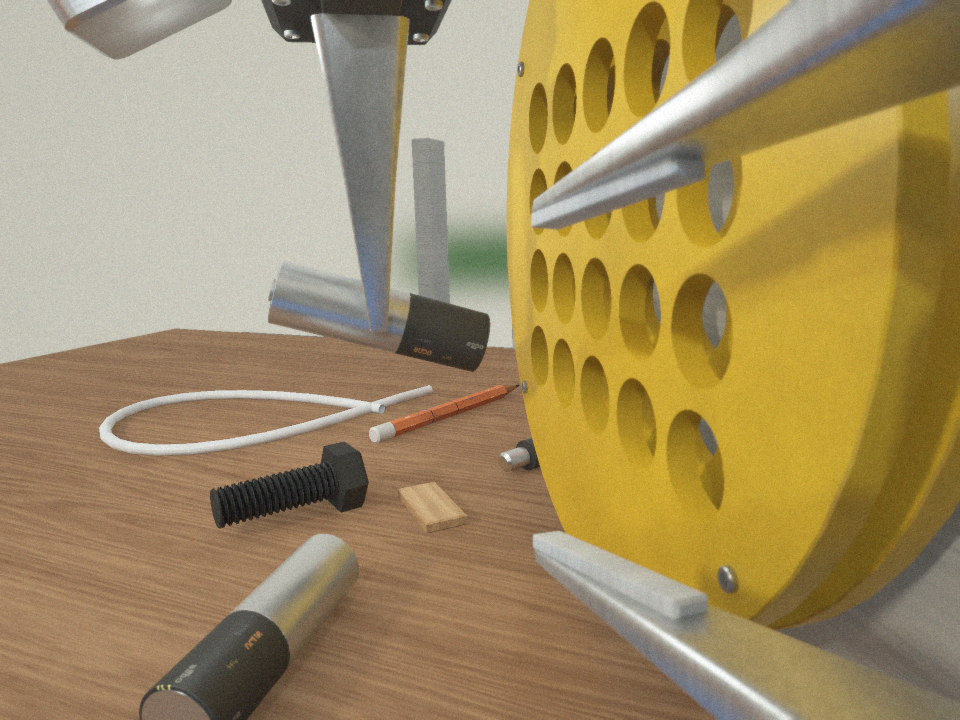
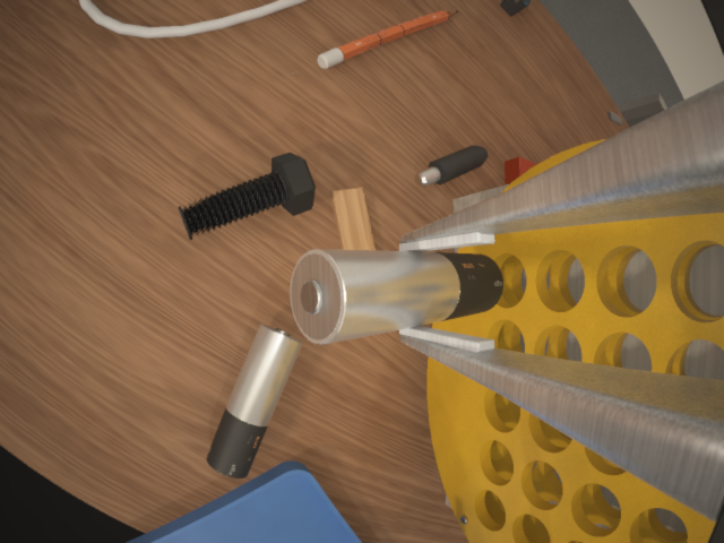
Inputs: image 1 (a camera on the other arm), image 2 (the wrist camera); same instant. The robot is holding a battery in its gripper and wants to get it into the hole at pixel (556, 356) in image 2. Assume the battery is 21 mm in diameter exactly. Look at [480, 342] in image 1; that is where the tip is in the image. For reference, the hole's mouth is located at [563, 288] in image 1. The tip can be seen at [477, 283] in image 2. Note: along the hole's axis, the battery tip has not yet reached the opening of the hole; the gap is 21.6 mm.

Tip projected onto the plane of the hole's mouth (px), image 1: [539, 339]
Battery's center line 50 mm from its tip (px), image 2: [378, 291]
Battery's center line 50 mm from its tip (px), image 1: [337, 306]
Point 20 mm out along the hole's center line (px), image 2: [521, 364]
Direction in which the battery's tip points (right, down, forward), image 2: [0.72, -0.03, 0.69]

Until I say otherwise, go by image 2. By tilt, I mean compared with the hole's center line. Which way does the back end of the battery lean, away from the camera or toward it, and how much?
Toward the camera, 17.4 degrees.
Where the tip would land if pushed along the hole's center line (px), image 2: [517, 282]

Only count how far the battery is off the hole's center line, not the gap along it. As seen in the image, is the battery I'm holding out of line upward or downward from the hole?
upward

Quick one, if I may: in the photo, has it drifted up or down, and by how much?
Up, 29.2 mm

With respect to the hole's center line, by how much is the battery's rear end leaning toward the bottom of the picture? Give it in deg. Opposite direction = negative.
4.5

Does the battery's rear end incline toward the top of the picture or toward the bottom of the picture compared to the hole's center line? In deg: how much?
Down, 4.5°
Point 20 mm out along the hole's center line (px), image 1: [500, 292]

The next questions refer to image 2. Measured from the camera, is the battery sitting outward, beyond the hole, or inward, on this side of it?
Outward
